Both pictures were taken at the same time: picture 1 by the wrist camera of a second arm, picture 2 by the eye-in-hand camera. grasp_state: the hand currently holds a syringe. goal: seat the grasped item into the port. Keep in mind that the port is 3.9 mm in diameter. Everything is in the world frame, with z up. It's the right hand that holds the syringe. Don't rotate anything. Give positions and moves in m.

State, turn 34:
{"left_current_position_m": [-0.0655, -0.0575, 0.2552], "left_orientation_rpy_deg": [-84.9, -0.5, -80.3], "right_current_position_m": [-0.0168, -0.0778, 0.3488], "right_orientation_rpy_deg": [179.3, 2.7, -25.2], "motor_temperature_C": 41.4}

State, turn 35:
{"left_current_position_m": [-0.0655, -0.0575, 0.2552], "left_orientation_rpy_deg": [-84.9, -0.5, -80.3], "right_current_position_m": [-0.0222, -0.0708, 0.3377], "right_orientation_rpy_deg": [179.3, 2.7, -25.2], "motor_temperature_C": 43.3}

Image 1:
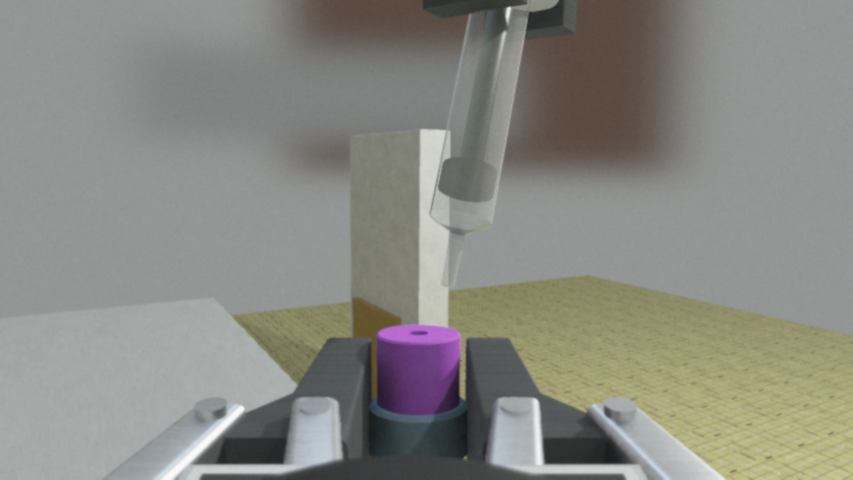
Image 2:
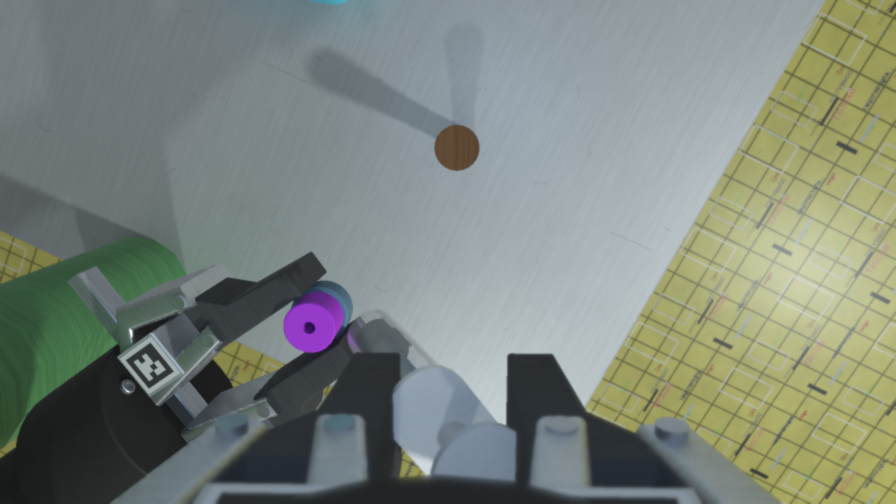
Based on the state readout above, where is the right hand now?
[-0.0222, -0.0708, 0.3377]
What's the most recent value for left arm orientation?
[-84.9, -0.5, -80.3]
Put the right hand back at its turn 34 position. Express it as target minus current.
[0.0054, -0.0070, 0.0111]
